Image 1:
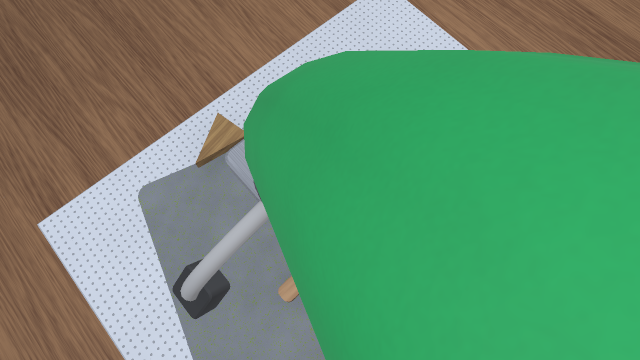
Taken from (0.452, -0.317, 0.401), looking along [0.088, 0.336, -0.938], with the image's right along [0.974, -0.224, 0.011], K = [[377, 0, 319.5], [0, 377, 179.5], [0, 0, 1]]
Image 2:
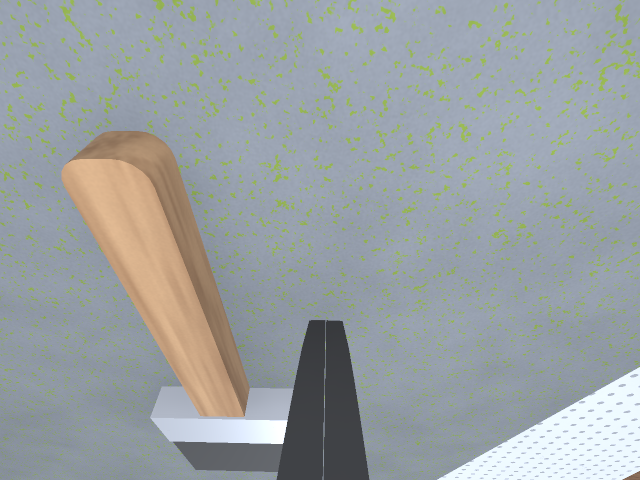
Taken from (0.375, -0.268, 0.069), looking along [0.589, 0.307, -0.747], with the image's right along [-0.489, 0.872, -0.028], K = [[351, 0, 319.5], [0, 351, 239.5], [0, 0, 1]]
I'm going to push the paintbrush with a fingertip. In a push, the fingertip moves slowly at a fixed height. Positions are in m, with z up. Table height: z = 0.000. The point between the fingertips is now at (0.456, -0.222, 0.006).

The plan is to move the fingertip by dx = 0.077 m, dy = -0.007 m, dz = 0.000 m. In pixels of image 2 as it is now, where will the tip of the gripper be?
(223, 411)

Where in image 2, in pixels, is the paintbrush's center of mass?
(226, 403)

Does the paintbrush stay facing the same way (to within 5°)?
Yes

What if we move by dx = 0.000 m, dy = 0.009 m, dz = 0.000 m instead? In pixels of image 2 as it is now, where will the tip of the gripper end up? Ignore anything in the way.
(351, 336)

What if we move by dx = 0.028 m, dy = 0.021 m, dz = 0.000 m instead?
(338, 381)

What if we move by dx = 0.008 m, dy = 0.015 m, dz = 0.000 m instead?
(352, 352)
